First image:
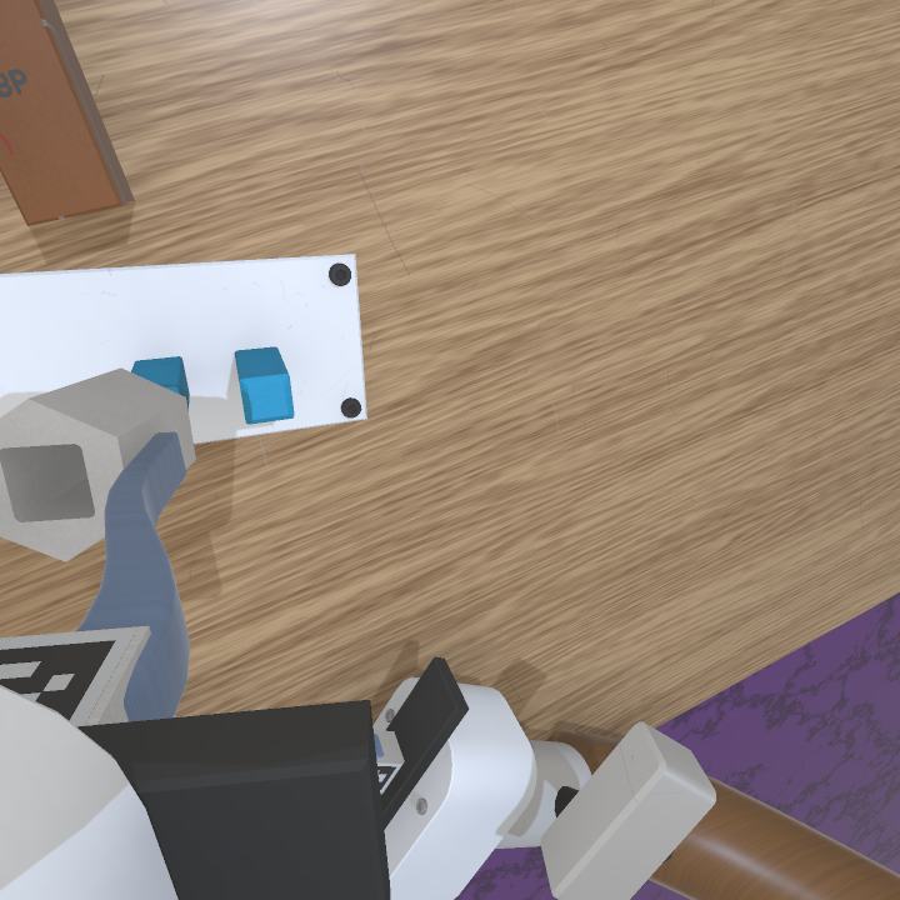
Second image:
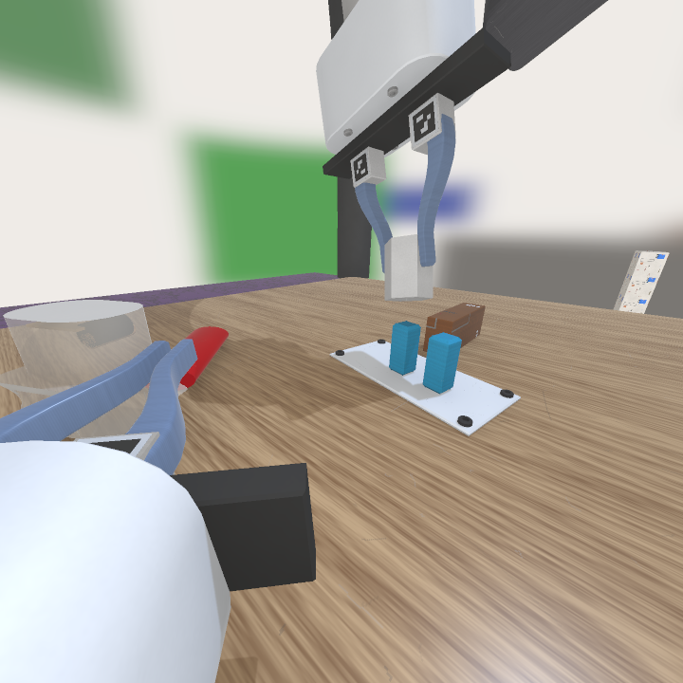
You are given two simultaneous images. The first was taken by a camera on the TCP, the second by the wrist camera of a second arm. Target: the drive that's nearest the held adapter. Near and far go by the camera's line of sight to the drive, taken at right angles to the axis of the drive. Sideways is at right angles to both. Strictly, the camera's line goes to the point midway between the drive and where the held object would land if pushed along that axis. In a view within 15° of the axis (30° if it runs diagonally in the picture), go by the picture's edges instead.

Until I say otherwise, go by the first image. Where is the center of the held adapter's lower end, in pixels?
(134, 432)

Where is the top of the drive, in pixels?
(154, 416)

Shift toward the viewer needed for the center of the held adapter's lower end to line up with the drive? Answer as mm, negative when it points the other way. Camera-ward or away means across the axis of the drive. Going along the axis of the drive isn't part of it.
-1

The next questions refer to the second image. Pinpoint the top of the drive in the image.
(407, 323)

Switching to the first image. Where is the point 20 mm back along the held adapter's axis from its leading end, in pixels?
(89, 458)

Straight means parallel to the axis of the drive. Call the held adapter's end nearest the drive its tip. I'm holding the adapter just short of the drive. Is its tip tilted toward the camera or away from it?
Away from the camera.

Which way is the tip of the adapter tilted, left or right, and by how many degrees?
Right, 17 degrees

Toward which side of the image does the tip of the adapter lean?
Right

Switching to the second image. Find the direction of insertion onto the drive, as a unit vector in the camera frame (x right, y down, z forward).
[-0.02, 0.94, 0.35]

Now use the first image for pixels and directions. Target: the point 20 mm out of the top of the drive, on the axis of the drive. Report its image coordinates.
(148, 448)

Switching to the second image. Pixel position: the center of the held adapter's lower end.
(407, 299)

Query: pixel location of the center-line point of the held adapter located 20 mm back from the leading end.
(408, 266)

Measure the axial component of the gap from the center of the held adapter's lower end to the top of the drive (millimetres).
14

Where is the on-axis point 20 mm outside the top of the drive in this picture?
(410, 291)

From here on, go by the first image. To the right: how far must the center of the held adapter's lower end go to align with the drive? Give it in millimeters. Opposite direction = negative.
3

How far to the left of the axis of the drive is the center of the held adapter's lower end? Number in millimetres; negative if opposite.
3

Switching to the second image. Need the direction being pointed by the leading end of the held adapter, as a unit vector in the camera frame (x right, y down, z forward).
[0.01, 1.00, 0.06]

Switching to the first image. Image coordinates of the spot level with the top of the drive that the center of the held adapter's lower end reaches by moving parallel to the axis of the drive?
(140, 410)

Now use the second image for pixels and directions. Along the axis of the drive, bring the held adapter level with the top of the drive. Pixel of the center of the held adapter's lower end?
(405, 322)

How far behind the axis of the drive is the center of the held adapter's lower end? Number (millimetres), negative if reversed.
3

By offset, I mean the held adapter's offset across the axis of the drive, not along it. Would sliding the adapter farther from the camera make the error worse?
Yes

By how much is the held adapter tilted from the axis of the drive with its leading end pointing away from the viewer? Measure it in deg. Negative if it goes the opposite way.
-17
